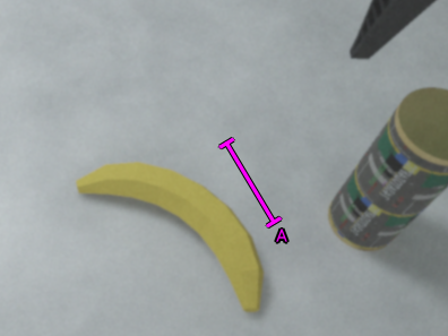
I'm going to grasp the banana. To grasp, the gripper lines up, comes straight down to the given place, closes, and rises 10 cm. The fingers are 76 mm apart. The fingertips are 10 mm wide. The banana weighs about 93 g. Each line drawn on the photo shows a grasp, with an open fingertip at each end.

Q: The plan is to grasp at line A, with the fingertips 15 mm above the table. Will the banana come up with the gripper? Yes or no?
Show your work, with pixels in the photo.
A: Open fingertips: [226, 143] and [273, 222]
Way in: clear.
Between the pads: nothing. They close 17 mm to the side of it.
Answer: No
